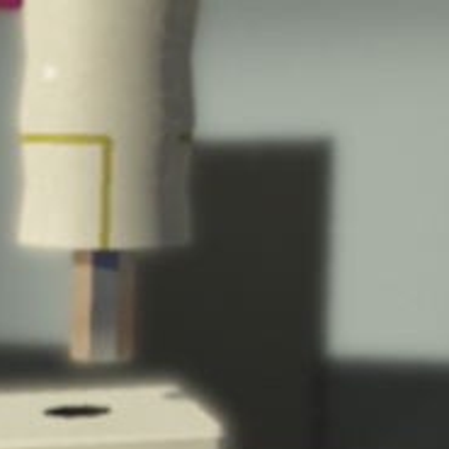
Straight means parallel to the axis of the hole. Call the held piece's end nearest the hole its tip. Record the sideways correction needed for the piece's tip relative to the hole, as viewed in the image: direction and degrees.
Right, 2.5°

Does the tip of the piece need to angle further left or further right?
Further right

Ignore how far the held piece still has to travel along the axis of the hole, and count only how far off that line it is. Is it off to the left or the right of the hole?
right
